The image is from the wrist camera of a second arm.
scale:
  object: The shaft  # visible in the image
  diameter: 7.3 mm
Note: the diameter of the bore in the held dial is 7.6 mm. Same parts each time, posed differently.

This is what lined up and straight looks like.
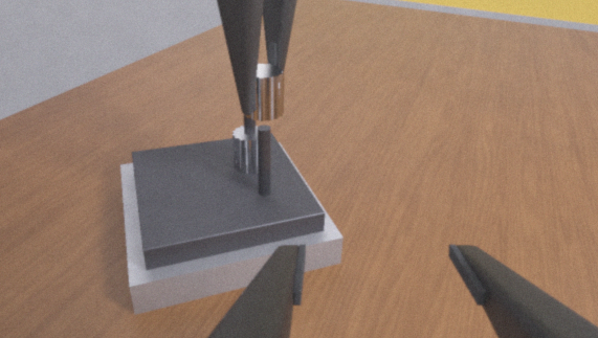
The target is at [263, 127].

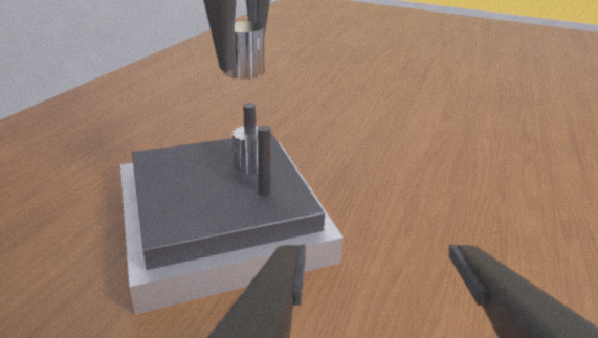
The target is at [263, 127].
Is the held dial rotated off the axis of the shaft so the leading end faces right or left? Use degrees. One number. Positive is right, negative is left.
0.0
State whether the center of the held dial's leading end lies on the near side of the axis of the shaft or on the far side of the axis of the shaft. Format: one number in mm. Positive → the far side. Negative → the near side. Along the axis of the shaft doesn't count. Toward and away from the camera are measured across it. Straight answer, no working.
3.8
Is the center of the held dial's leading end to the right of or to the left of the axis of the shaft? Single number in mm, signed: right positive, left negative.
-9.7
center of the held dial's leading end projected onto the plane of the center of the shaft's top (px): [245, 124]
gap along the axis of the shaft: 29.8 mm

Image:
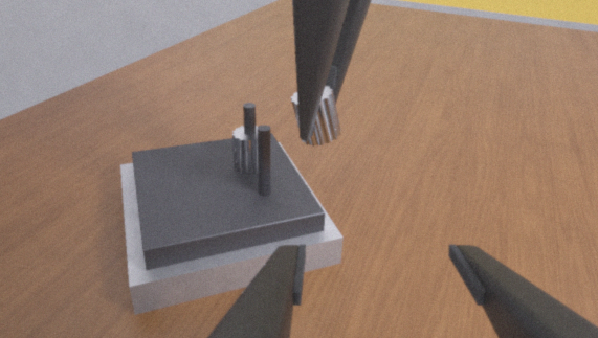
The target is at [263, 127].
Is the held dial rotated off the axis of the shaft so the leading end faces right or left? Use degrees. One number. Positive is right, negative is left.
14.7
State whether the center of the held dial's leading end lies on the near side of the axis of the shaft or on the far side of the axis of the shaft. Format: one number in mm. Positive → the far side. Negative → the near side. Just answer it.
-12.1
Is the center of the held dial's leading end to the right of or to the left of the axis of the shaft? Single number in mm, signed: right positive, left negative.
30.0
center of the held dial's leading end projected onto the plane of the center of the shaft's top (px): [321, 139]
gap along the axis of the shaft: 2.8 mm

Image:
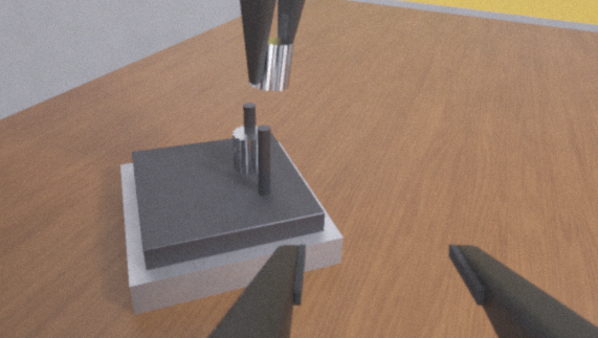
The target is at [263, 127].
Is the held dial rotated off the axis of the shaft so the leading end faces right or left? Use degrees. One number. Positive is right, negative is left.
-5.8
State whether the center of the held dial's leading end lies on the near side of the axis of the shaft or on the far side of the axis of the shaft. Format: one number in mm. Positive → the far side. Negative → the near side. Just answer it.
5.5
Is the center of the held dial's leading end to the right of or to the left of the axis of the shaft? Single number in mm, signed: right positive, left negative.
2.6
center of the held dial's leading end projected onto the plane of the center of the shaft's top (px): [268, 123]
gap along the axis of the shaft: 22.2 mm

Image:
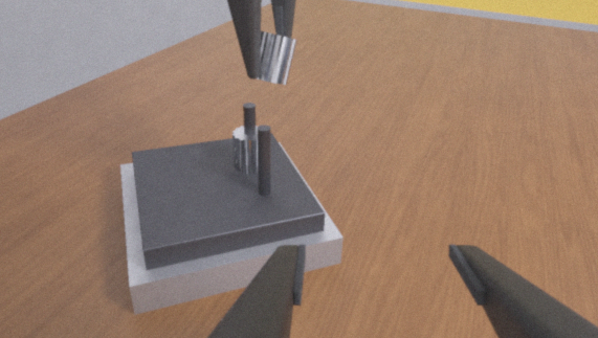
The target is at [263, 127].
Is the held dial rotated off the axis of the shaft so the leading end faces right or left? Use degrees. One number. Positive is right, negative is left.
-12.6
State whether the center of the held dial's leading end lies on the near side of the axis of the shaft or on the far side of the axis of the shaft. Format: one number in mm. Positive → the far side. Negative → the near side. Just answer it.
4.3
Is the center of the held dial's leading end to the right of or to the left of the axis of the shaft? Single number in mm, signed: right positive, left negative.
1.8
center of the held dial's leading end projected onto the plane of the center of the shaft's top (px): [267, 124]
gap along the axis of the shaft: 25.6 mm

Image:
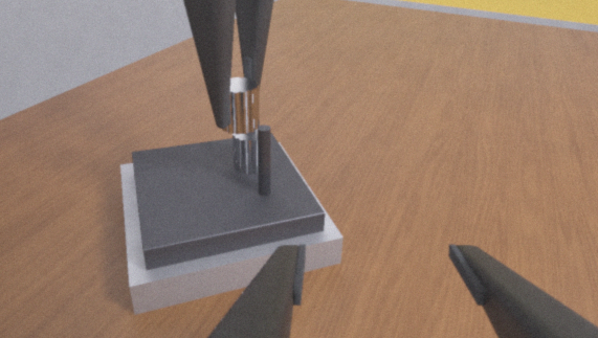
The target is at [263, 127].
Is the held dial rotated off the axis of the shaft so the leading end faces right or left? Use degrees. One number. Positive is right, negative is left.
0.0
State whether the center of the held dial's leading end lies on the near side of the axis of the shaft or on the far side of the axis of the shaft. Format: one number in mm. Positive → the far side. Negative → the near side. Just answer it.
2.2
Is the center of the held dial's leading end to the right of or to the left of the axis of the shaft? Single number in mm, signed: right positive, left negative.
-12.7
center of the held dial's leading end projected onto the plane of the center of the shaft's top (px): [239, 126]
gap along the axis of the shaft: 0.6 mm

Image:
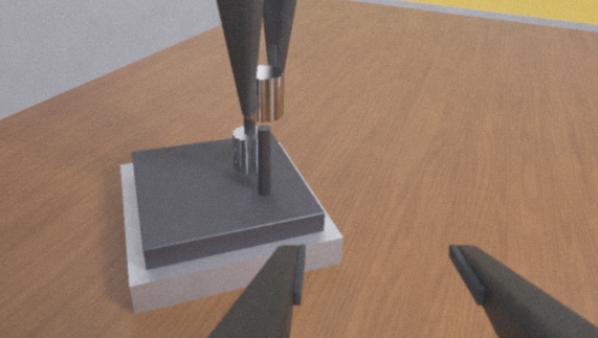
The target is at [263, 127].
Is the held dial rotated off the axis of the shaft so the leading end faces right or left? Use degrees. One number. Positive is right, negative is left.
0.1
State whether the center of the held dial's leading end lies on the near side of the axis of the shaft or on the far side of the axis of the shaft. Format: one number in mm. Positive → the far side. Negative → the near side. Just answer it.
0.0
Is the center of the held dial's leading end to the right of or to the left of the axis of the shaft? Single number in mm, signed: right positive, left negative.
0.0
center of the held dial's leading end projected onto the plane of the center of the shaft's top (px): [264, 127]
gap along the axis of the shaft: 8.1 mm

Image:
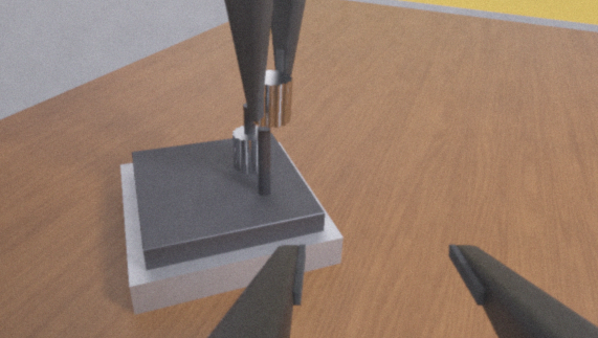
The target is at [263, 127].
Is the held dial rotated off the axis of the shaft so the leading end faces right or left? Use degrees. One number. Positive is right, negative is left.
-1.7
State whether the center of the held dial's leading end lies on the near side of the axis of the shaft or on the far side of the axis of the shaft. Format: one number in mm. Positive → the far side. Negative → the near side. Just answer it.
-1.3
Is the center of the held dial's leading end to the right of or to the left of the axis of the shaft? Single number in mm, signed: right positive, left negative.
3.6
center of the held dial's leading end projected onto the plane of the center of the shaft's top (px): [270, 128]
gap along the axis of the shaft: 5.9 mm
